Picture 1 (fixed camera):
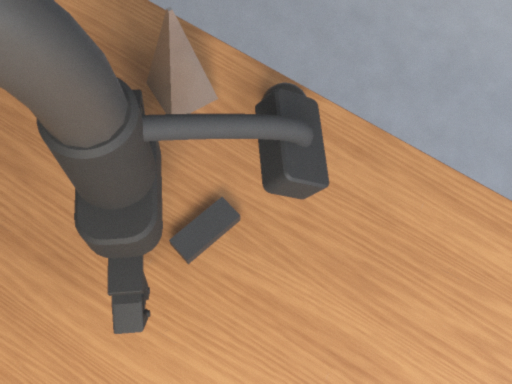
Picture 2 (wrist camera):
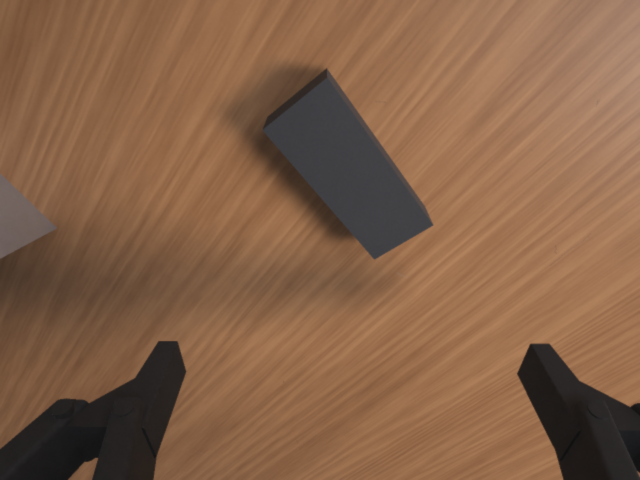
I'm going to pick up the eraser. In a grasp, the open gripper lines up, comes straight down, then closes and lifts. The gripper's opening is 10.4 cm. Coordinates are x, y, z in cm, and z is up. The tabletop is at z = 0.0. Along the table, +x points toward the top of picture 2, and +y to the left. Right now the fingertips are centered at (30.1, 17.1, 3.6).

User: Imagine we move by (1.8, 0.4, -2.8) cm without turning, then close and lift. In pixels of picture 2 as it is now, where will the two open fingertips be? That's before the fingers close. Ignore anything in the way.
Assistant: (183, 255) and (491, 257)

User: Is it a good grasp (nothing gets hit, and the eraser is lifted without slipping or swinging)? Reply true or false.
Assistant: false

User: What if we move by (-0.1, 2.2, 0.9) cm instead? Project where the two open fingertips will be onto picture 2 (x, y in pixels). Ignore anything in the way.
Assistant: (98, 384) and (458, 386)
